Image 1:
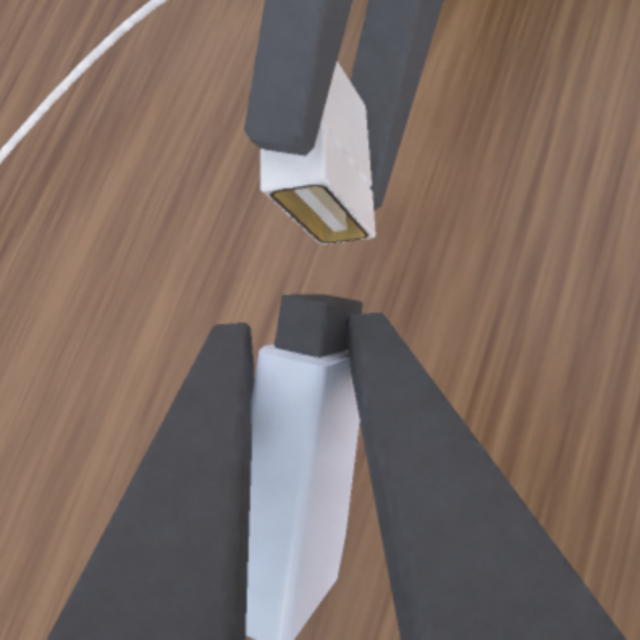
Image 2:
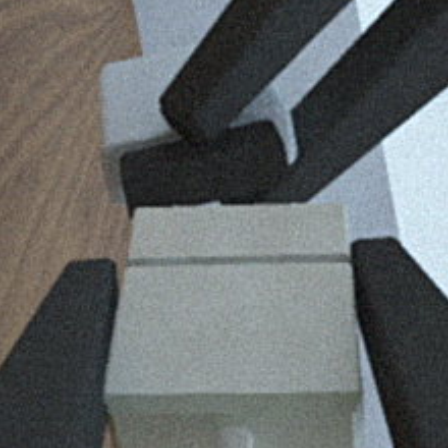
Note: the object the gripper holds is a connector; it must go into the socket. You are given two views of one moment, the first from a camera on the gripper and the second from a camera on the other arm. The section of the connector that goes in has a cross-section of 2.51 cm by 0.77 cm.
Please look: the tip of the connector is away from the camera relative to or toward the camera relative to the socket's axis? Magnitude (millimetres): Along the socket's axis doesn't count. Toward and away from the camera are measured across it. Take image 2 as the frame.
2.6 mm away

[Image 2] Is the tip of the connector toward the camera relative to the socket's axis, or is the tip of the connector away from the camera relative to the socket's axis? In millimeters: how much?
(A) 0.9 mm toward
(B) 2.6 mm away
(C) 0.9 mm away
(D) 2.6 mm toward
B

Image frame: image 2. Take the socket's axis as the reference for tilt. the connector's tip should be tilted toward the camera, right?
no

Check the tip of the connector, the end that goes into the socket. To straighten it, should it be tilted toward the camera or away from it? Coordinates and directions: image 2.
Away from it

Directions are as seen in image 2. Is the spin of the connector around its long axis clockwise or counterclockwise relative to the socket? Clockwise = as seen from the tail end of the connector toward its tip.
clockwise

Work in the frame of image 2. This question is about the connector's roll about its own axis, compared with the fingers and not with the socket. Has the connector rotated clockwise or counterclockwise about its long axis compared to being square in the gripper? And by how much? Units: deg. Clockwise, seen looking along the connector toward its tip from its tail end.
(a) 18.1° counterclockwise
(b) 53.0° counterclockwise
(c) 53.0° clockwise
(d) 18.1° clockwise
a

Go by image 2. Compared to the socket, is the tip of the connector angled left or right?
Right.

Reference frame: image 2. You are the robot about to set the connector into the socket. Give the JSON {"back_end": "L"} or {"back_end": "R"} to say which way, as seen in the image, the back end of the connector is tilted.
{"back_end": "L"}

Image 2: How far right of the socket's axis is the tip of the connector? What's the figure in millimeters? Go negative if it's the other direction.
-5.4

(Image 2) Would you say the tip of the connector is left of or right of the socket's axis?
left
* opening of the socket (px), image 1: x=322, y=216
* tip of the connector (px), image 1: x=325, y=298
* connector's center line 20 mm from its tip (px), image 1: x=307, y=428
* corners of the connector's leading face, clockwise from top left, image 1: x=279, y=294, x=323, y=293, x=364, y=301, x=327, y=303
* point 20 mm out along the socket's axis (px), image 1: x=327, y=341
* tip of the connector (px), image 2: x=207, y=180
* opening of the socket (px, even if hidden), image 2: x=242, y=233
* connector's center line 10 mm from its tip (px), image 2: x=199, y=150
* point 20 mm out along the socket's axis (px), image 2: x=245, y=132
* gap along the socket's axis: 12.0 mm
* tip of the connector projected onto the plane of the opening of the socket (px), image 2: x=202, y=244
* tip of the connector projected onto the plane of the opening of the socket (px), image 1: x=322, y=228
